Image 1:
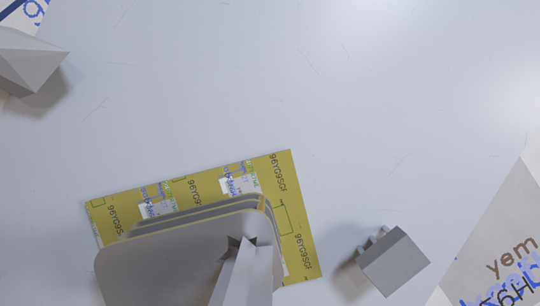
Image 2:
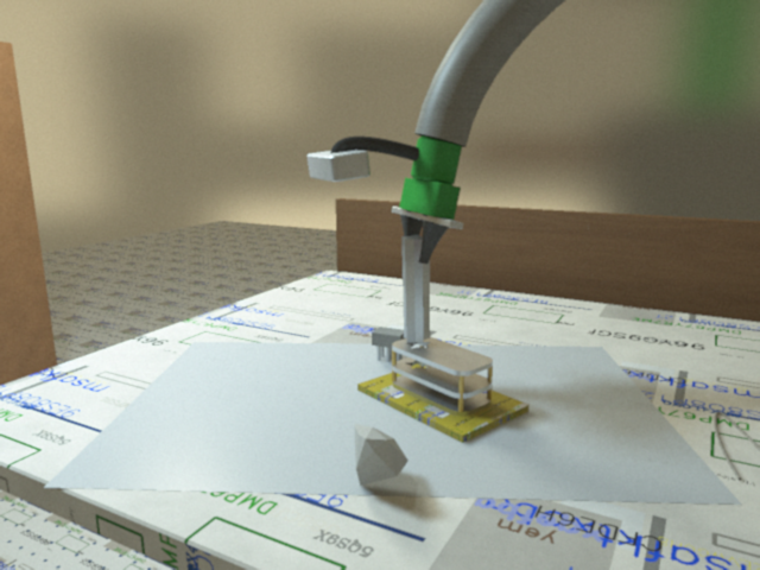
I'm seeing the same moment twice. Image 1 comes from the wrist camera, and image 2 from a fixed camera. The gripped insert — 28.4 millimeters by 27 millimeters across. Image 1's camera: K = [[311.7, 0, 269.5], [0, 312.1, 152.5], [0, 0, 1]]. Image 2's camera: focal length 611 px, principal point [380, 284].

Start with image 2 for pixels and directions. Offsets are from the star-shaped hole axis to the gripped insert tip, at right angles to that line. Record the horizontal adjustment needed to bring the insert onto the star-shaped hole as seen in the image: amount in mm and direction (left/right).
2.2 mm right
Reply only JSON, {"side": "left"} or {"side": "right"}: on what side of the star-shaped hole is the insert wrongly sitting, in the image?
{"side": "left"}
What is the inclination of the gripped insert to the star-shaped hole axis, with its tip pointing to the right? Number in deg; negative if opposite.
1
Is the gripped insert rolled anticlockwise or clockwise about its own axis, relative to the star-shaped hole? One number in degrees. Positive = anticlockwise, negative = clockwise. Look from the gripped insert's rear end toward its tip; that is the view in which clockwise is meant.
-15
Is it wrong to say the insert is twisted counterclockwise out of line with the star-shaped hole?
Yes
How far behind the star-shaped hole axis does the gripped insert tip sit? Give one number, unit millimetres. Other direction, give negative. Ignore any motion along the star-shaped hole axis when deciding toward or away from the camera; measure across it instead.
6.1
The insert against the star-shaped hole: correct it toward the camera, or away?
toward the camera
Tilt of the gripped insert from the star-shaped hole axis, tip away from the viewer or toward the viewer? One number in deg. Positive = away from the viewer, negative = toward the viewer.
2
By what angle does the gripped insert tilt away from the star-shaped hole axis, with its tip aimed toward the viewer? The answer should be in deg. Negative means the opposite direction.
-2
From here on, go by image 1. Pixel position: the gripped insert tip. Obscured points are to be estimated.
[251, 260]
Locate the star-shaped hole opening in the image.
[240, 255]
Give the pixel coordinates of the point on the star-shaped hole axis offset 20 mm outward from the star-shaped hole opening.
[237, 272]
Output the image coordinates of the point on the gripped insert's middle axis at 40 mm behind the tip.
[244, 298]
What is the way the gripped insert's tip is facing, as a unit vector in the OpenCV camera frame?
[0.02, -0.07, 1.00]
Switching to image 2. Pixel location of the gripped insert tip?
[416, 339]
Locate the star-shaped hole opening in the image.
[418, 344]
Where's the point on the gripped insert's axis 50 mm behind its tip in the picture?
[415, 294]
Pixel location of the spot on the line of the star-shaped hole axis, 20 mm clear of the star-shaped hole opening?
[418, 326]
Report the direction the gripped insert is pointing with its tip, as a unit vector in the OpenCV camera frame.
[0.03, 0.96, 0.27]
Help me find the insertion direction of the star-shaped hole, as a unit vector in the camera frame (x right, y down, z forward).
[0.00, 0.97, 0.24]
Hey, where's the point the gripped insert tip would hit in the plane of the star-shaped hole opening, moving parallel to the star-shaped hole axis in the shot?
[416, 342]
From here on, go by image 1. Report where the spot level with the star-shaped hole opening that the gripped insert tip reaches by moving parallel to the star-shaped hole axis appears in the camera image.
[251, 257]
